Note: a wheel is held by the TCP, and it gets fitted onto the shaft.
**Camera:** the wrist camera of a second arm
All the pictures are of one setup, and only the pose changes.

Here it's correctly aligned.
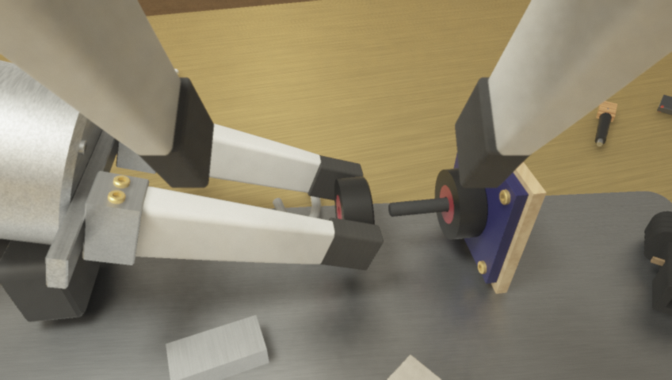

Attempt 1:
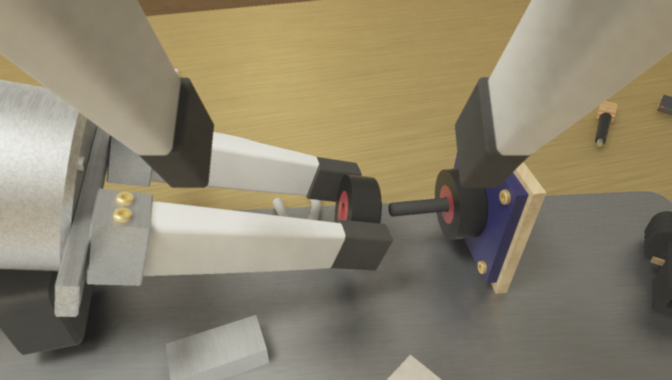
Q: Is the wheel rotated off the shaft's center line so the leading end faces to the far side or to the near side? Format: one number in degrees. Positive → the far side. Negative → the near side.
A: 7
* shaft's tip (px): (389, 209)
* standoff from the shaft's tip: 9.7 mm

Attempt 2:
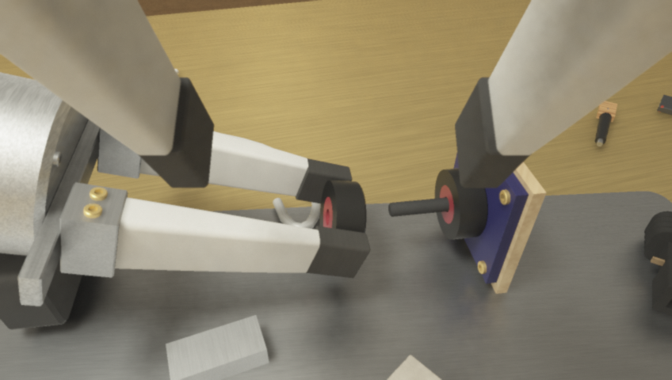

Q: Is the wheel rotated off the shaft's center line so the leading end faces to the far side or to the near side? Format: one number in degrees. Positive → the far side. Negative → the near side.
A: 8
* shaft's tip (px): (389, 209)
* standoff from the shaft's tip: 16.9 mm

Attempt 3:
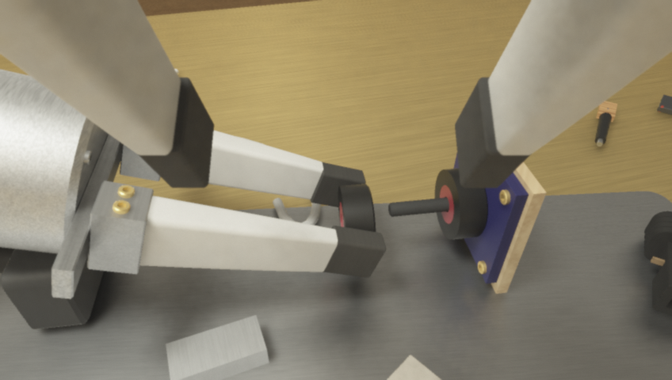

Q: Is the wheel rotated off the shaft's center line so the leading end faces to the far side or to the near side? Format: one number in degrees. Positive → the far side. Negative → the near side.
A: -2
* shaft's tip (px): (389, 209)
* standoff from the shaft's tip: 9.7 mm

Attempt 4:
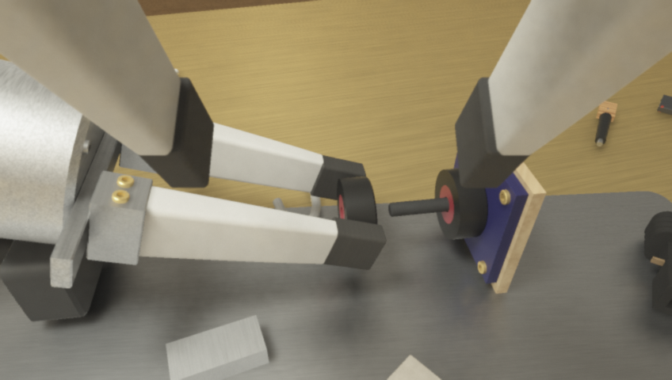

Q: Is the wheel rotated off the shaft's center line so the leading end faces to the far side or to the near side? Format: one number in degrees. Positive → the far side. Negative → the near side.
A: 0
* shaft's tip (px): (389, 209)
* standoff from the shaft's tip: 9.4 mm

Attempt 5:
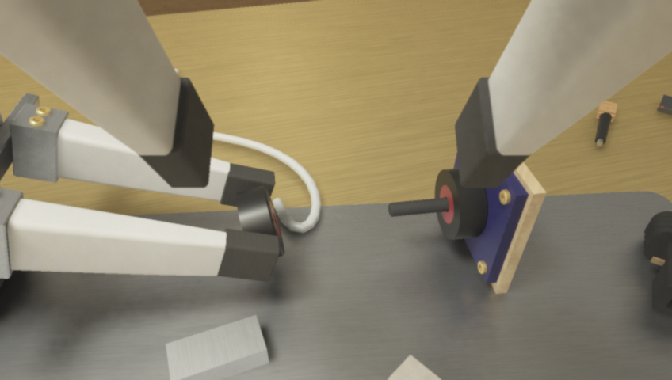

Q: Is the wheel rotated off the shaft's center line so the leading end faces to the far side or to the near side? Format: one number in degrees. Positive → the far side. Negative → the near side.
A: -2
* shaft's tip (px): (389, 209)
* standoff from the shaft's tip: 54.1 mm
